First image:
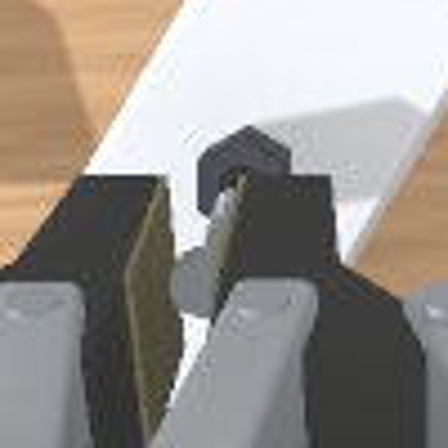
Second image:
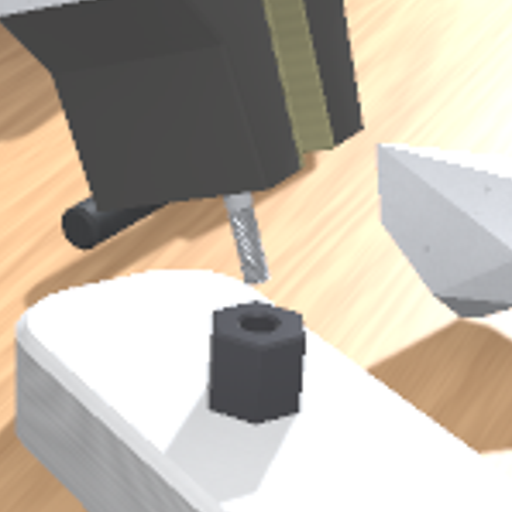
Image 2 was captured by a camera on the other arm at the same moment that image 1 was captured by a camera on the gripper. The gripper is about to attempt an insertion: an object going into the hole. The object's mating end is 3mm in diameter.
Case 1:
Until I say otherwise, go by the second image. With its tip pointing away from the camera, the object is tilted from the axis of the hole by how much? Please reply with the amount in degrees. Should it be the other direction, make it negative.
-12
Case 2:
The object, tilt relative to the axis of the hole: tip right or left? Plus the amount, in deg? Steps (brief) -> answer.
Tip at (257, 281)
10 mm back along its center line: (236, 192)
If it were straight, that would be at (263, 196)
The difference has a component of 27.8 px left
At about 9.53 px/mm, that's 27.8 / 9.53 = 2.9 mm
Its tail end leans asin(2.9 / 10) = 17° that way, so its tip points right
=> 17 degrees right
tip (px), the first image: (230, 201)
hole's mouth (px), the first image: (241, 186)
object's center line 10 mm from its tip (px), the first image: (216, 252)
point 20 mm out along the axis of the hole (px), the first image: (224, 221)
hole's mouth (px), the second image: (258, 322)
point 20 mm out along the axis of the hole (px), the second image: (272, 150)
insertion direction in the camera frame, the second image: [-0.04, 0.88, 0.48]
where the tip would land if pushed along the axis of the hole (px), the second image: (254, 317)
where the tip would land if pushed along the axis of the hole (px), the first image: (234, 195)
